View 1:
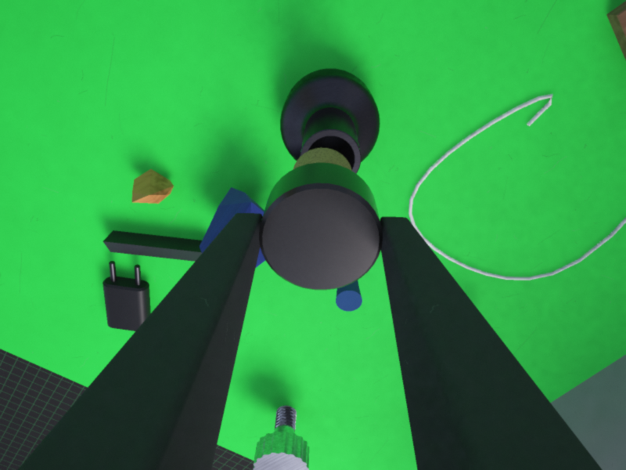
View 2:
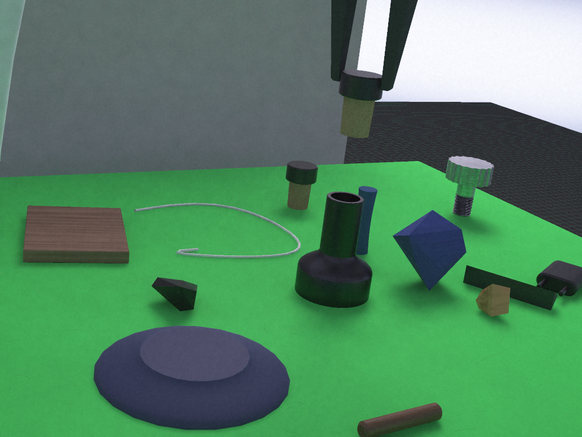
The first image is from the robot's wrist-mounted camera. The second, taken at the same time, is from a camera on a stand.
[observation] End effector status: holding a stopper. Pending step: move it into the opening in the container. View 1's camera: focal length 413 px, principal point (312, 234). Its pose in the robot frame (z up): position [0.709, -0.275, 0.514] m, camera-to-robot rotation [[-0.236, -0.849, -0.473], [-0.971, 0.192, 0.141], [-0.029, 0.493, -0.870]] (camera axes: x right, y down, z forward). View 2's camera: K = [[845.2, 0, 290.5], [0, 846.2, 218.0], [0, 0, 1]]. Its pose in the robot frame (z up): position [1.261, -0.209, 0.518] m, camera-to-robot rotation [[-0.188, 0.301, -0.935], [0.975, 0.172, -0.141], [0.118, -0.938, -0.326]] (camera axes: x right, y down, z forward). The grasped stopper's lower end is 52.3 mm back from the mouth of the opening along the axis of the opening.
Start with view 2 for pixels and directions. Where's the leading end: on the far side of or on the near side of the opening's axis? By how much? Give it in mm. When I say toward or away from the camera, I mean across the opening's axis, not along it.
12.4 mm to the near side

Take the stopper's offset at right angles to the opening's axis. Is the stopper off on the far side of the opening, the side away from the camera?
No
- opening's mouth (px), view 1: (330, 159)
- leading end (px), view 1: (322, 177)
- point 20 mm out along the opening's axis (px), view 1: (330, 175)
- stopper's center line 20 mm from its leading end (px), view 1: (321, 201)
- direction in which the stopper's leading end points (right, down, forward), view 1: [0.03, -0.49, 0.87]
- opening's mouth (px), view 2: (345, 197)
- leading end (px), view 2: (354, 134)
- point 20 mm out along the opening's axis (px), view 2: (349, 172)
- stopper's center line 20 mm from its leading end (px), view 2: (358, 107)
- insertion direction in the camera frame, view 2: [-0.12, 0.94, 0.33]
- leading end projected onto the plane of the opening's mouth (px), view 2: (344, 201)
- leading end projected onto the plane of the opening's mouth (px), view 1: (323, 134)

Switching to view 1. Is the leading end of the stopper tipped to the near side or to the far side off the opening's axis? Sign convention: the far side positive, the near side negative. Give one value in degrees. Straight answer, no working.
0.0
